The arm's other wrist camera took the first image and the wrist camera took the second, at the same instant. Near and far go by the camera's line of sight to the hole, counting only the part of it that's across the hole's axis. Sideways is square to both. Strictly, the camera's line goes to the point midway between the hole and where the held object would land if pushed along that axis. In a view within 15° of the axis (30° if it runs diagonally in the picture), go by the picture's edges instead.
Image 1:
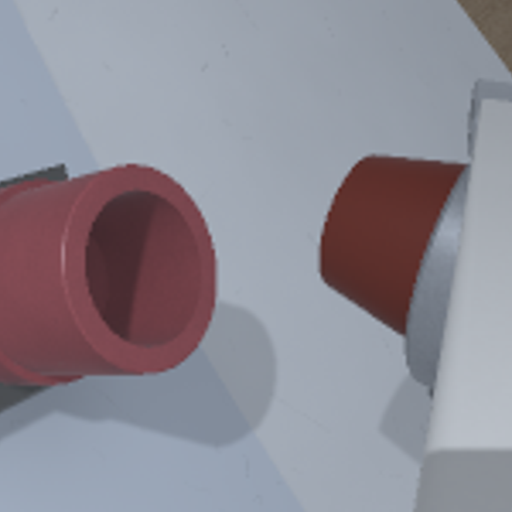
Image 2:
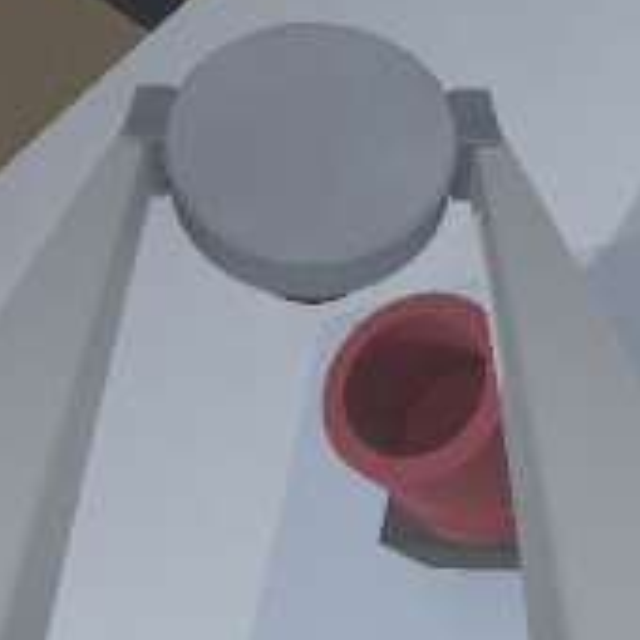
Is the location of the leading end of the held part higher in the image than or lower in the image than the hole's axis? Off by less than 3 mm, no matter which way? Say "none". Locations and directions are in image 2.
Higher

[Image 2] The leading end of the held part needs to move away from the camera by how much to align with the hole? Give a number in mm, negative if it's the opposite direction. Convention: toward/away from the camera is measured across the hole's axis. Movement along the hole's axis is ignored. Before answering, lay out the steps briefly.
Image 2: leading end at [311, 240], hole at [412, 384]
Image 1: leading end at [354, 221], hole at [146, 268]
Let g be the gap along the axis, d the offset away from image 2's camera, and s the offset downward in image 2
s ≈ -6.4 mm
In image 2 it looks 29.4 mm out along the axis: 0.53 g + 0.85 d + 0.03 s = 29.4
In image 1 it looks -2.9 mm across the axis (down is positive): -0.89 d - 0.45 s = -2.9
Solving: g = 45.4 mm, d = 6.5 mm
Answer: -6.5

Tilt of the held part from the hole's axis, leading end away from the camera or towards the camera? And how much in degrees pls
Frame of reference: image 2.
Away, 20 deg

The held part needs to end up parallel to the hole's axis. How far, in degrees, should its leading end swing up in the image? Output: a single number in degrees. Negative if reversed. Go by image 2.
20
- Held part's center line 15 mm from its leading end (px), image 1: [432, 249]
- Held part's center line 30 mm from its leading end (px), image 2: [310, 137]
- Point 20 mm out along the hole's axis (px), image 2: [370, 346]
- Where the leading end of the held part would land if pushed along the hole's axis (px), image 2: [415, 343]
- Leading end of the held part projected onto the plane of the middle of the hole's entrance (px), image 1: [175, 249]

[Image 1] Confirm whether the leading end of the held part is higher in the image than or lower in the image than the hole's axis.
Higher

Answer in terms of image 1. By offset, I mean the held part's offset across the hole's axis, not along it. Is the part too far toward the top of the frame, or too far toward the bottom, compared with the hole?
Too far toward the top
